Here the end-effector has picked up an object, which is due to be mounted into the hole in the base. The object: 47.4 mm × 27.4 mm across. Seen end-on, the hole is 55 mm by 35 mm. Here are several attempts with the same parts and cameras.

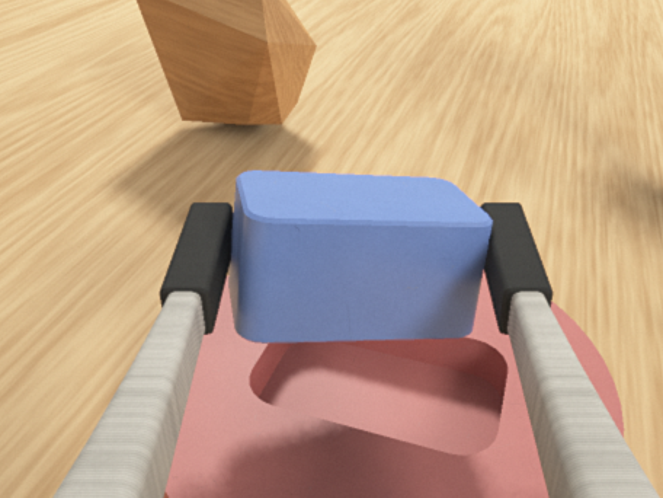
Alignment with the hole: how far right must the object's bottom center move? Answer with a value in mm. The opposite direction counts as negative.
7.7
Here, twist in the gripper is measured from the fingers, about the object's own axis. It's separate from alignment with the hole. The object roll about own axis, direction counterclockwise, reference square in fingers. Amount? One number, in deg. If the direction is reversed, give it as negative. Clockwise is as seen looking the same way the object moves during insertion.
14
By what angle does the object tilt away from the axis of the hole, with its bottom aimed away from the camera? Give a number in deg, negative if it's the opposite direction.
-11
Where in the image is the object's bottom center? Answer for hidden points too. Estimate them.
(347, 306)
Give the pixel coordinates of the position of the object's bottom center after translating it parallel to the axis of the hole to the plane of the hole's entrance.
(345, 387)
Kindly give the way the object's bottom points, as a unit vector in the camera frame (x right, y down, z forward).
[-0.12, 0.96, 0.26]

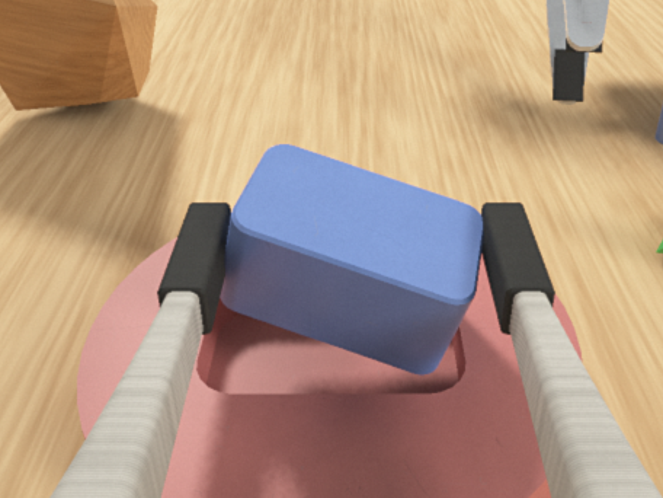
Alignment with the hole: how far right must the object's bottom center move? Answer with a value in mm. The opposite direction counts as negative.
-1.7
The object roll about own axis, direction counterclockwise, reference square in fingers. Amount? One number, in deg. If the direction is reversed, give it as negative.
-14
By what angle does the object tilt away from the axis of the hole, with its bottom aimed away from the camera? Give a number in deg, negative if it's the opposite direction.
11
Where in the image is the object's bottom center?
(339, 293)
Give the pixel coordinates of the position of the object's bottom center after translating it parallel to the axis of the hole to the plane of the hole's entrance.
(340, 318)
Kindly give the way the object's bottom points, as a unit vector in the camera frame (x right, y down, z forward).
[-0.22, 0.75, 0.63]

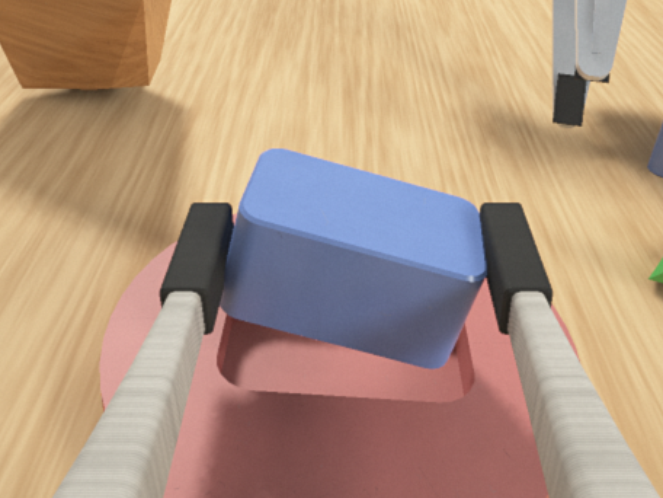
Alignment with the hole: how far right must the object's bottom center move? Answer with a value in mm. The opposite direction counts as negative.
2.7
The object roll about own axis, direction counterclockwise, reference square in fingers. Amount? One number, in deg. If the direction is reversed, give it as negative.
-5
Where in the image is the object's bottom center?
(338, 299)
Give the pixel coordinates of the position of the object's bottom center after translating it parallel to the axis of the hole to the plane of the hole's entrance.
(333, 342)
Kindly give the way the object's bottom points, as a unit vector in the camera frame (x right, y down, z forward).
[-0.26, 0.84, 0.48]

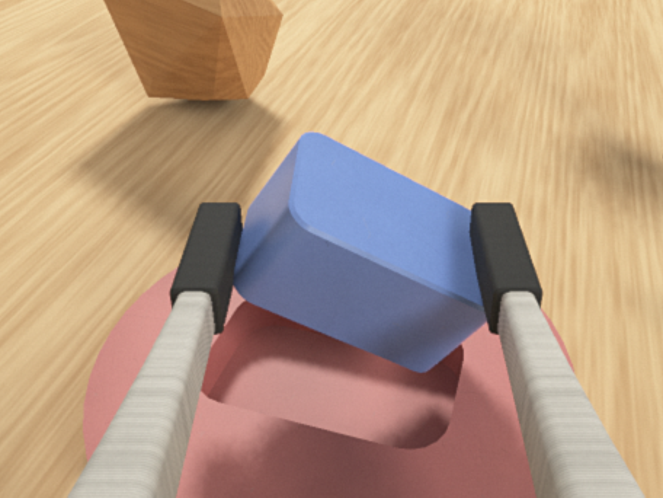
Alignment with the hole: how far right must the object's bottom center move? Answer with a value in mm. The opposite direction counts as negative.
-1.5
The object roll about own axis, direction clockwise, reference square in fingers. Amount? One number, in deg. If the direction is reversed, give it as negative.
3
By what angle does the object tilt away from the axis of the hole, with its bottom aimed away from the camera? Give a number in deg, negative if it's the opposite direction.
12
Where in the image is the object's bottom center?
(338, 286)
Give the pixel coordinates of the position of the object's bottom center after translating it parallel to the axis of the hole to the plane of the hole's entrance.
(339, 346)
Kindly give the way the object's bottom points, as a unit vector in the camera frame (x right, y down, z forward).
[-0.53, 0.65, 0.55]

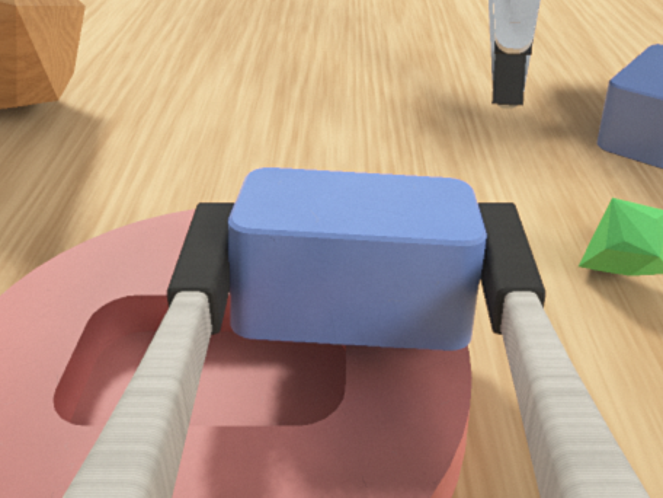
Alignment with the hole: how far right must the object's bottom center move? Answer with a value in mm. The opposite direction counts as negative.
-29.7
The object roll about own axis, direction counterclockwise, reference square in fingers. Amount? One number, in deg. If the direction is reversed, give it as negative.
-1
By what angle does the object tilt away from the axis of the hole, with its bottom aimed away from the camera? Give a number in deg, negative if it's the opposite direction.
-6
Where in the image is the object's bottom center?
(352, 304)
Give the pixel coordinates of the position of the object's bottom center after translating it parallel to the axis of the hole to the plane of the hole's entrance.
(352, 322)
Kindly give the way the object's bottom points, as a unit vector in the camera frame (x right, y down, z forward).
[-0.05, 0.92, 0.39]

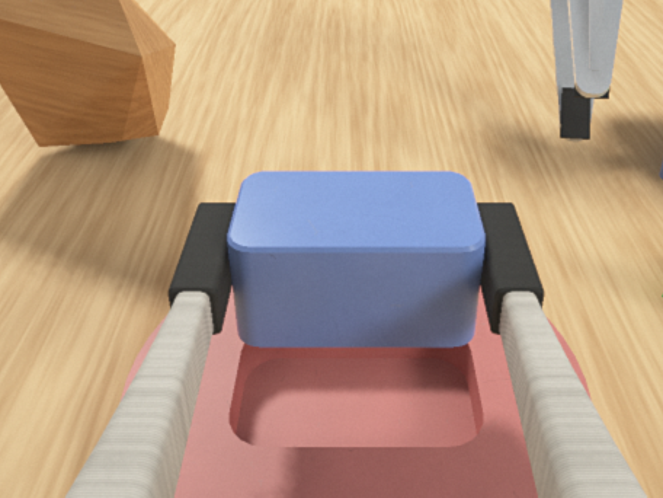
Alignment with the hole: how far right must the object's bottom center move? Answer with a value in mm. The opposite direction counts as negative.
0.0
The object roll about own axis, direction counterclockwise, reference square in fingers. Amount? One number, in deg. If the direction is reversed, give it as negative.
0
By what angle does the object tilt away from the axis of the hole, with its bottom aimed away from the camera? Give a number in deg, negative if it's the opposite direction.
0
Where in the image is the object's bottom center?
(356, 301)
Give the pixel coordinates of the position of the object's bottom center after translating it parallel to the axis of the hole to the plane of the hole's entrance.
(356, 380)
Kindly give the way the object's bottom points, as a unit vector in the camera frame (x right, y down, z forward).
[0.00, 0.87, 0.49]

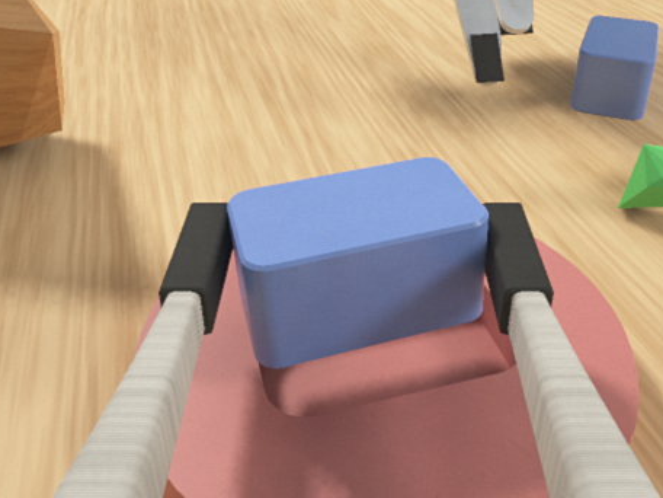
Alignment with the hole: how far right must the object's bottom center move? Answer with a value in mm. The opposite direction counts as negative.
5.4
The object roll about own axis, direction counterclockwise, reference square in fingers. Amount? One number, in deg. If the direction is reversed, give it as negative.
17
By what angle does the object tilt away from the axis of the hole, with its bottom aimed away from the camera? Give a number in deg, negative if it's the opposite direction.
-1
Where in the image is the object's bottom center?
(359, 301)
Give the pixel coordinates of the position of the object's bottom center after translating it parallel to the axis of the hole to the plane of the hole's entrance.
(359, 330)
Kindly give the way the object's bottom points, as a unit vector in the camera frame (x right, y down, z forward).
[0.04, 0.88, 0.48]

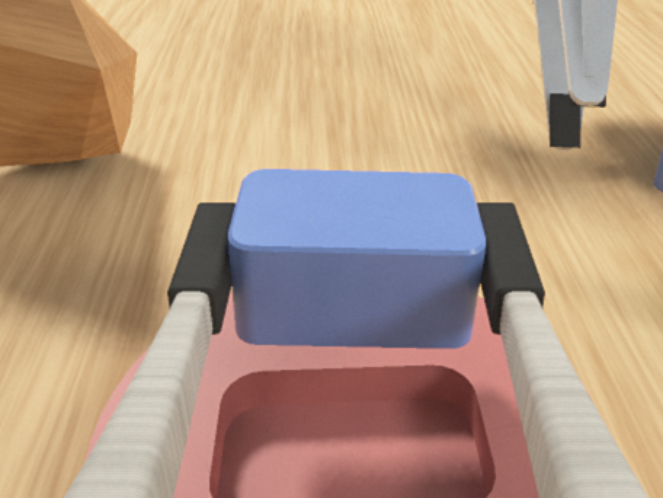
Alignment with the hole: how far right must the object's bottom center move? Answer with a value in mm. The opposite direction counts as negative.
-0.4
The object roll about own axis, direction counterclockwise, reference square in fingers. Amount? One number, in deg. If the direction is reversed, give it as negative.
0
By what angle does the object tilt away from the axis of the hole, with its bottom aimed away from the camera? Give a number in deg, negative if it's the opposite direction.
0
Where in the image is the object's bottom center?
(354, 301)
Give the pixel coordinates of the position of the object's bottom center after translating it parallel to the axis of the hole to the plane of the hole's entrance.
(353, 367)
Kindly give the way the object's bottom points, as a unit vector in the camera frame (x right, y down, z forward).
[-0.03, 0.87, 0.50]
